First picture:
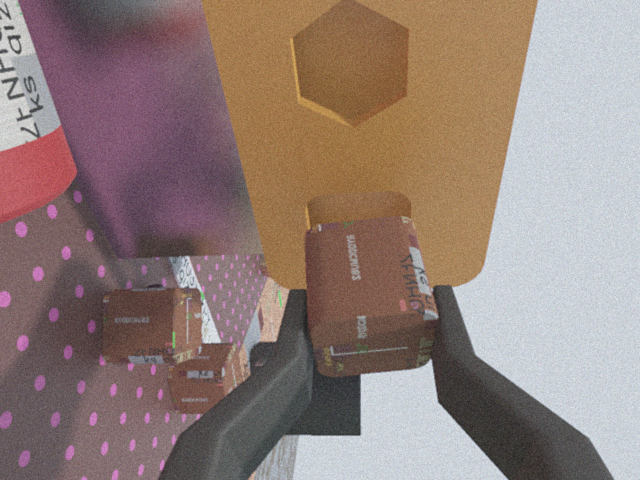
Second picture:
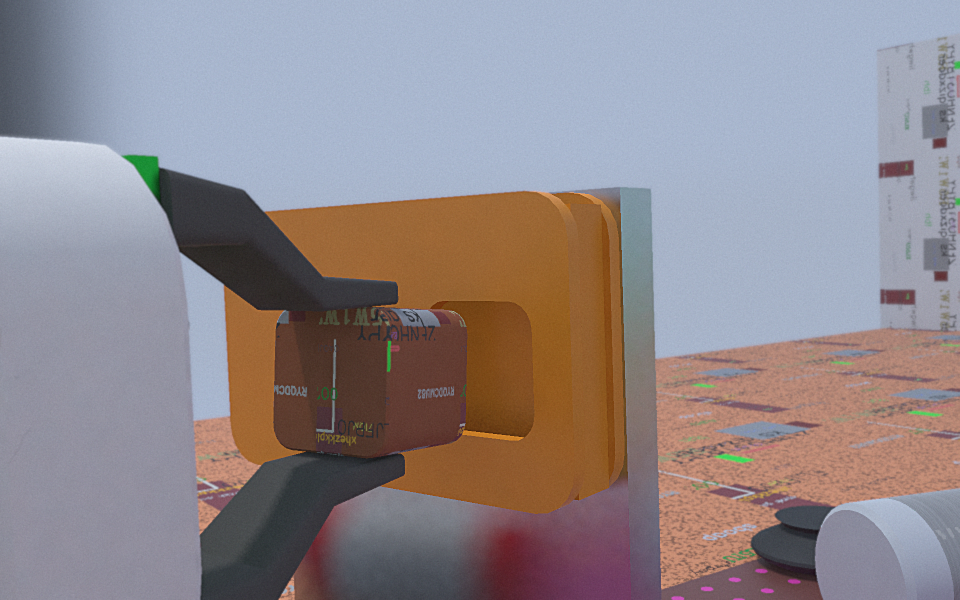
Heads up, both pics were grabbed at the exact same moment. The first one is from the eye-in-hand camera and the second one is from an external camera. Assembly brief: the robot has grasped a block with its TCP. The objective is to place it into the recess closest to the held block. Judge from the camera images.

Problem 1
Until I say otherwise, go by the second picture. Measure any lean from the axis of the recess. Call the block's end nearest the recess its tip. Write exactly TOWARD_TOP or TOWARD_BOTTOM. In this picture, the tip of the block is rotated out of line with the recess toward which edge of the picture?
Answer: TOWARD_BOTTOM
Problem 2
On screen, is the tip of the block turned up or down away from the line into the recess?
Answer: down
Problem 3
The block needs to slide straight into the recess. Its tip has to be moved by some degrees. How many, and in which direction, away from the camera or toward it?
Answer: 9 degrees, toward the camera.
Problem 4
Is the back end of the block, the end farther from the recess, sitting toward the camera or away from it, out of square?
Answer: Toward the camera
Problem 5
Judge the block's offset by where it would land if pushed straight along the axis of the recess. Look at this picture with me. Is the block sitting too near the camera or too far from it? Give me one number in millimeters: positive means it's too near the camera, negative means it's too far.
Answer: -6.3 mm
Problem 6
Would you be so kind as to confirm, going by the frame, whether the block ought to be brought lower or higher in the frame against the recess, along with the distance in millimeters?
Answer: Lower, 1.6 mm
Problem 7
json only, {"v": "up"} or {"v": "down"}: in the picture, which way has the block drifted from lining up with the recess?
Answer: {"v": "up"}
